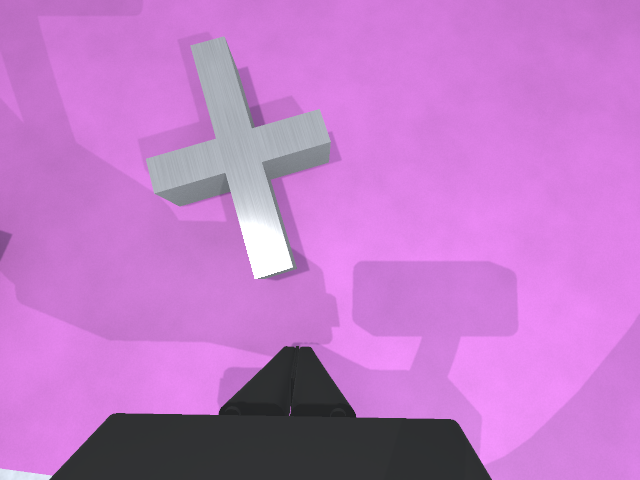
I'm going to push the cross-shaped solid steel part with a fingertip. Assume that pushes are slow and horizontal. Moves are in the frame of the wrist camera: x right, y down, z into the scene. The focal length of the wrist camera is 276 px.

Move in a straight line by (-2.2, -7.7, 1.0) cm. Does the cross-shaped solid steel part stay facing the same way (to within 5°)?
Yes.
